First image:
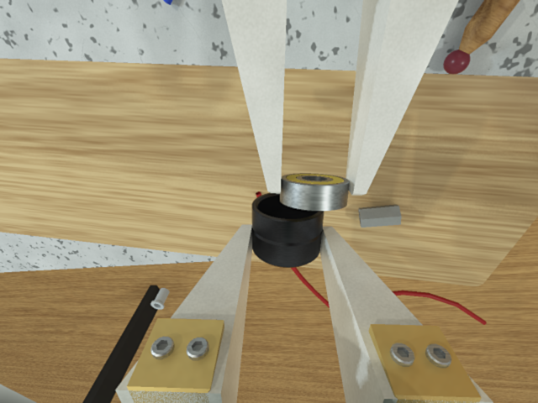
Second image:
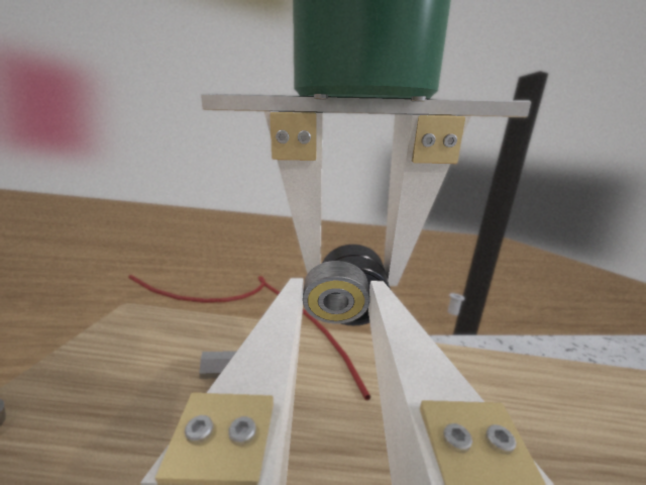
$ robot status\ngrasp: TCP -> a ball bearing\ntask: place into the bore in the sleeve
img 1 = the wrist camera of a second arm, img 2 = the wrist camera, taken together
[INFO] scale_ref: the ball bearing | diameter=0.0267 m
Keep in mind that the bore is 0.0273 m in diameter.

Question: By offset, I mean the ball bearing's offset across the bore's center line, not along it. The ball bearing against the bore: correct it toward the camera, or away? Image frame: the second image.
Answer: away
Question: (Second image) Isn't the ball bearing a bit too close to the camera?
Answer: Yes
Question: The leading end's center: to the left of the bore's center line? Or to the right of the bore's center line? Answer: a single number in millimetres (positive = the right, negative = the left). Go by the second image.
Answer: -7.8
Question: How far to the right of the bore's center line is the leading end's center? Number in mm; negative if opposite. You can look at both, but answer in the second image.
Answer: -7.8
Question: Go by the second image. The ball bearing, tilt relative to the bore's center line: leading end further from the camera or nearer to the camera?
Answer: Nearer
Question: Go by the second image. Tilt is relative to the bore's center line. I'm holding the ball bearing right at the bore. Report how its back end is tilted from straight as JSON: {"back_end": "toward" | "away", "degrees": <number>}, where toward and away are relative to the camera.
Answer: {"back_end": "away", "degrees": 8}
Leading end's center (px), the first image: [312, 201]
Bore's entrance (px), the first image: [287, 204]
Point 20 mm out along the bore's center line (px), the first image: [289, 161]
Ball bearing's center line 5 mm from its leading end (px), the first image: [313, 189]
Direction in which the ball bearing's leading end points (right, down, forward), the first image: [-0.03, 0.96, 0.26]
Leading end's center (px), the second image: [335, 285]
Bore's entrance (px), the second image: [355, 298]
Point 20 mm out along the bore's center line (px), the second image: [358, 329]
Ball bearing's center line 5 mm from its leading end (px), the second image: [336, 294]
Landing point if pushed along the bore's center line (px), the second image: [335, 276]
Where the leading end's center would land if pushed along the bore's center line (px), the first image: [311, 216]
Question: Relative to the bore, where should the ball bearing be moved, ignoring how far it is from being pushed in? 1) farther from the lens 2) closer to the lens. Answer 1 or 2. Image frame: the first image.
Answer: 1
